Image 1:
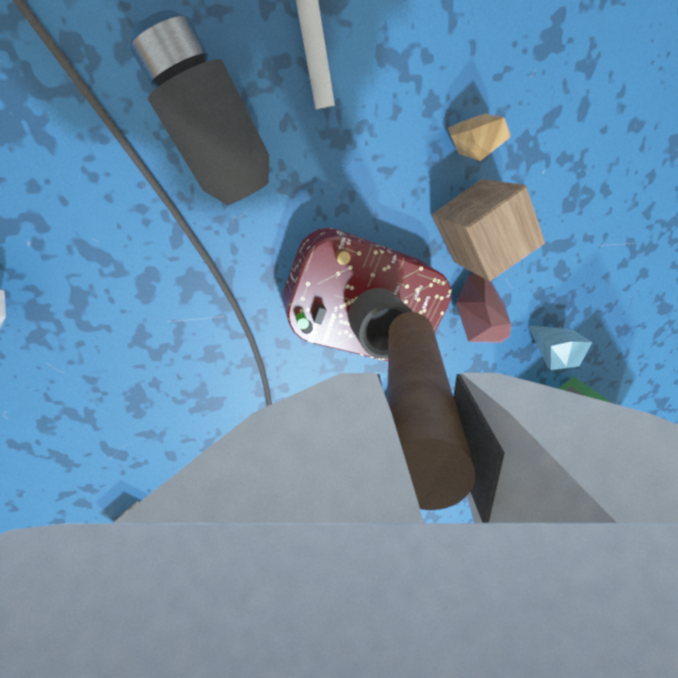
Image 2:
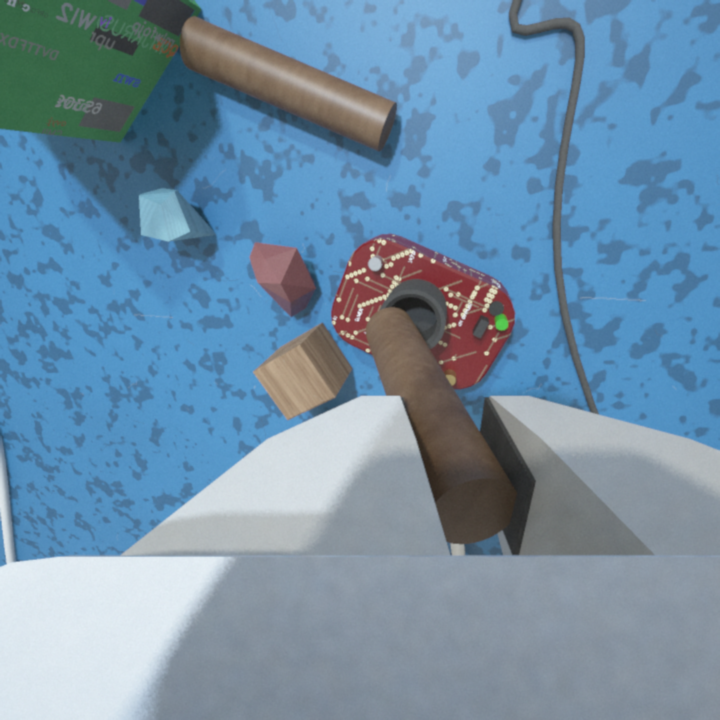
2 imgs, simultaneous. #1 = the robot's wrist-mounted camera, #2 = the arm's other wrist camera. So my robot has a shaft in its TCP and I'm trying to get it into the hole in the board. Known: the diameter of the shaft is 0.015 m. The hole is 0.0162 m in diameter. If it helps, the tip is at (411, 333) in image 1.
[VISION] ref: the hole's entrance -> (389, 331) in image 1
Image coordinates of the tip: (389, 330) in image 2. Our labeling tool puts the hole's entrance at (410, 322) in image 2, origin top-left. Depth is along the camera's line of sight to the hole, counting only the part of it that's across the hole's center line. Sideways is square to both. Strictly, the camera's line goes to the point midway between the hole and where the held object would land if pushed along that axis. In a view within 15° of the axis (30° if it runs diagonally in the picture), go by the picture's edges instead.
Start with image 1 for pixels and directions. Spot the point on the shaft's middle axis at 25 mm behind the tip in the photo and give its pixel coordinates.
(414, 363)
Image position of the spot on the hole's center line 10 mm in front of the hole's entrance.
(399, 344)
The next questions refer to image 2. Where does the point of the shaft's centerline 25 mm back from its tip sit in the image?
(407, 369)
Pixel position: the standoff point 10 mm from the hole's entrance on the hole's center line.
(406, 333)
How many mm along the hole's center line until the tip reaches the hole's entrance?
5 mm
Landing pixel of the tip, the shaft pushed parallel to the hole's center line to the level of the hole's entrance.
(391, 325)
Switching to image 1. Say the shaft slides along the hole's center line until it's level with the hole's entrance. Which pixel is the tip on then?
(405, 327)
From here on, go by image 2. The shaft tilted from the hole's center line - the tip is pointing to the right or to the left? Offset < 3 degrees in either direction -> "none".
Left
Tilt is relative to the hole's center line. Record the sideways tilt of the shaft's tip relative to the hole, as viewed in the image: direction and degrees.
Left, 21°
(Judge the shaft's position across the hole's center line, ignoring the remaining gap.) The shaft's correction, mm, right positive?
5 mm
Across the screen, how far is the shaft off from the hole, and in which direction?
5 mm to the left
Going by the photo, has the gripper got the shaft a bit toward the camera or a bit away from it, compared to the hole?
A bit away from the camera, 3 mm.
